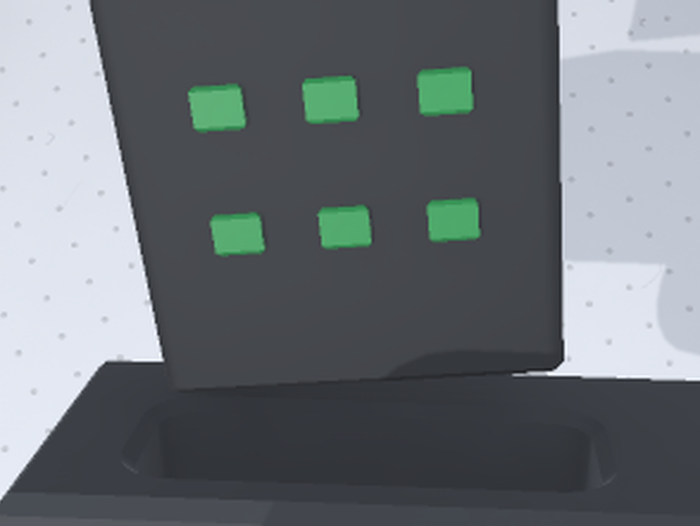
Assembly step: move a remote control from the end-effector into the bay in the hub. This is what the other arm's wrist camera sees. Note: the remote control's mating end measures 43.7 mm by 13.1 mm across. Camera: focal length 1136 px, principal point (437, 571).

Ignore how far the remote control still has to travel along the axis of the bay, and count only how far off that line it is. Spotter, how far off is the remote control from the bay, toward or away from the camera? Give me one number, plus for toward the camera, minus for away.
-9.1 mm

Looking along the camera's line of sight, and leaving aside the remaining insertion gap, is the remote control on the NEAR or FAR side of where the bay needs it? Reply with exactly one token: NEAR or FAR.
FAR

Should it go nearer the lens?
Yes

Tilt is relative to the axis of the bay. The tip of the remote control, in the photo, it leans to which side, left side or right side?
right

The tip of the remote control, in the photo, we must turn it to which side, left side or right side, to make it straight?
left
